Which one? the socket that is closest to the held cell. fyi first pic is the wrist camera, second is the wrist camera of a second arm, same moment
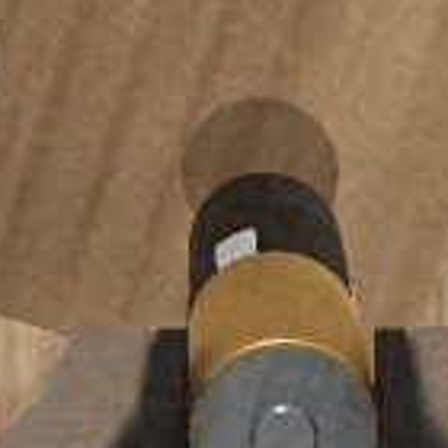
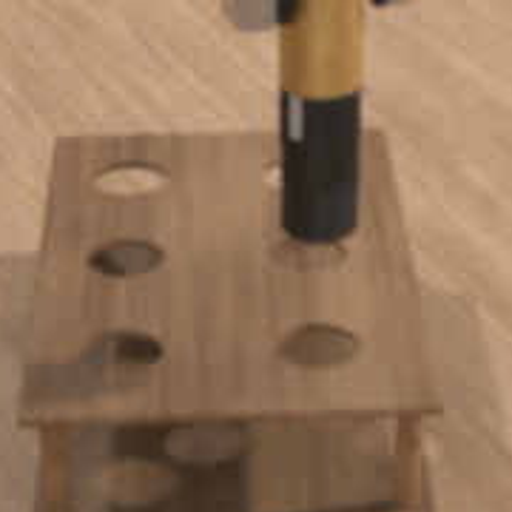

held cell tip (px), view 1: (264, 245)
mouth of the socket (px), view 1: (259, 174)
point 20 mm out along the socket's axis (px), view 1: (263, 227)
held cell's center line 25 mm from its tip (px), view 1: (273, 327)
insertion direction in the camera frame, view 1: [-0.03, -0.31, 0.95]
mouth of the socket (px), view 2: (317, 345)
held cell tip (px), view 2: (319, 226)
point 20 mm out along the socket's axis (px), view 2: (318, 250)
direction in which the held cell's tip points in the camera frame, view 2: [0.00, 0.75, 0.66]
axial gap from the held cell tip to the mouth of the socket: 24.9 mm
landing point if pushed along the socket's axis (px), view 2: (318, 346)
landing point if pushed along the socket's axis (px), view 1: (259, 177)
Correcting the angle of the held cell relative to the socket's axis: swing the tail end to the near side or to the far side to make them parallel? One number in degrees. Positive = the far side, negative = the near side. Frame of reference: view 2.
0
